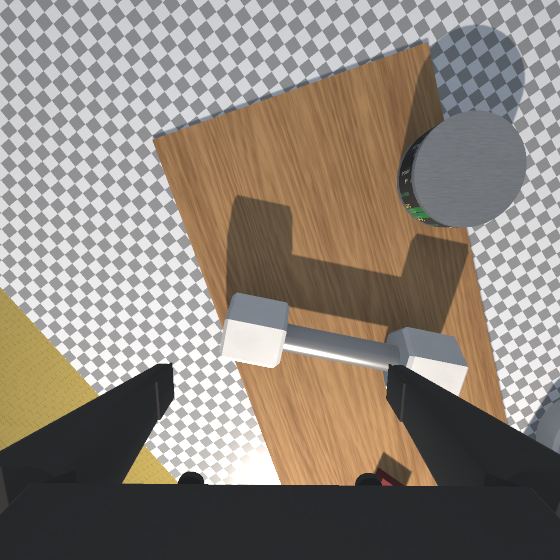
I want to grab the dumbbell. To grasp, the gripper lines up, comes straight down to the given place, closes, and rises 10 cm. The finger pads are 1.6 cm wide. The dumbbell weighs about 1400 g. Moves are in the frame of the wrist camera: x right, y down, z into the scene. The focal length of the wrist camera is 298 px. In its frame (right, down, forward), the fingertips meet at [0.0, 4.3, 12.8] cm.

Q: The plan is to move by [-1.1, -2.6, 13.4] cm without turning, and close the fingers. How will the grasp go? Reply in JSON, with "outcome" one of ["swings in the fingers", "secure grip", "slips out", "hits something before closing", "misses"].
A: {"outcome": "slips out"}

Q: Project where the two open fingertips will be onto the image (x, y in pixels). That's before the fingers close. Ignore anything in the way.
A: [215, 299] and [320, 300]
